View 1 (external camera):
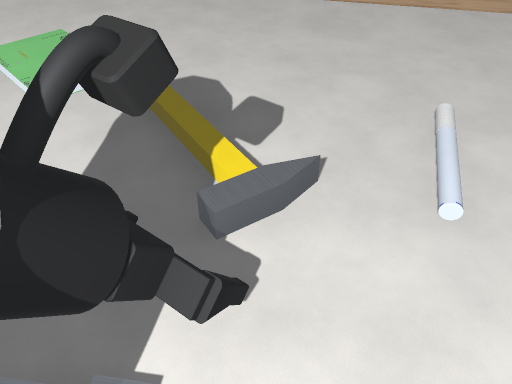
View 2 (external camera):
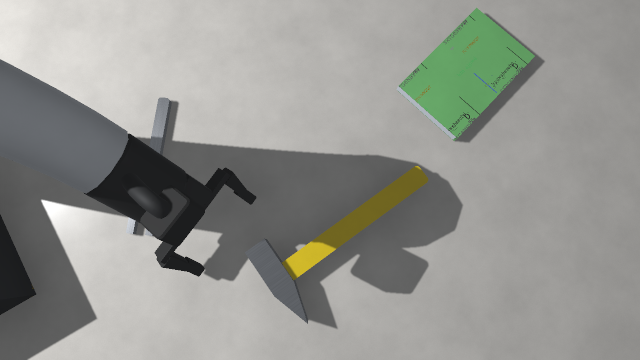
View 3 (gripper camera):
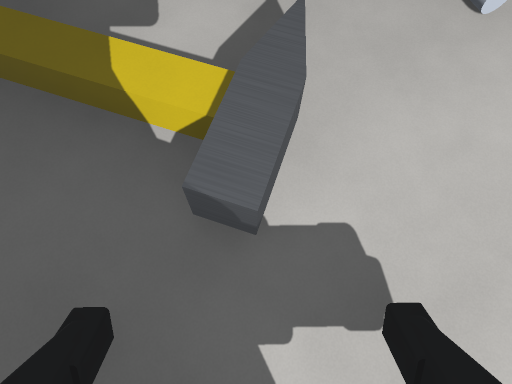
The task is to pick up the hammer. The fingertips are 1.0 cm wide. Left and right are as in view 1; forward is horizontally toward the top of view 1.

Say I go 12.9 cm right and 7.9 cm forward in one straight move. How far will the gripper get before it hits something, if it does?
About 5.8 cm
